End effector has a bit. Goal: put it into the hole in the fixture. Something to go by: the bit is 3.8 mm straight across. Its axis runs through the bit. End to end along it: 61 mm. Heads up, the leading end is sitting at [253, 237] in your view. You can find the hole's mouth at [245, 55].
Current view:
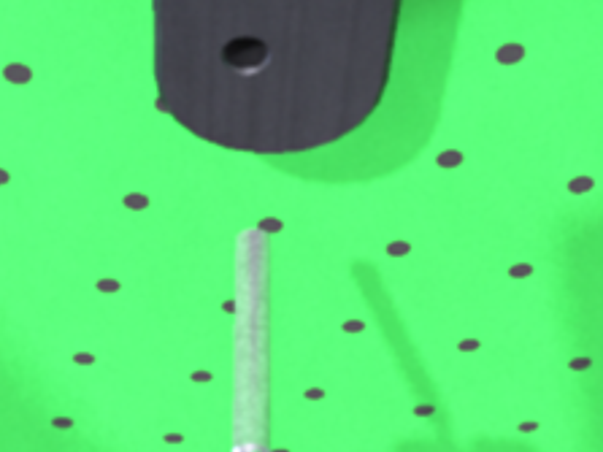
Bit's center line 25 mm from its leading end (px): [251, 435]
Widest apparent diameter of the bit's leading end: 35 px
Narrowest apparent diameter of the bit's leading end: 23 px
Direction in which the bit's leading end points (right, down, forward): [0.01, -0.84, 0.54]
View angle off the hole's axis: 43.1°
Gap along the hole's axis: 10.1 mm
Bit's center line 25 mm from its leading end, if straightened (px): [257, 435]
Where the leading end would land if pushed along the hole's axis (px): [252, 166]
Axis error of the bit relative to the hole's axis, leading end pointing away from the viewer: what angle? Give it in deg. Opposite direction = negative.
0.0
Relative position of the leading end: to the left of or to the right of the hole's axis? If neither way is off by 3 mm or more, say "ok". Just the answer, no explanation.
ok
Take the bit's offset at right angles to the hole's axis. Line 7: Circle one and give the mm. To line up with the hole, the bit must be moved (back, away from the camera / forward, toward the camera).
Forward, toward the camera, 16.4 mm
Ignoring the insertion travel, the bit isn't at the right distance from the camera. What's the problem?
It's too far from the camera.
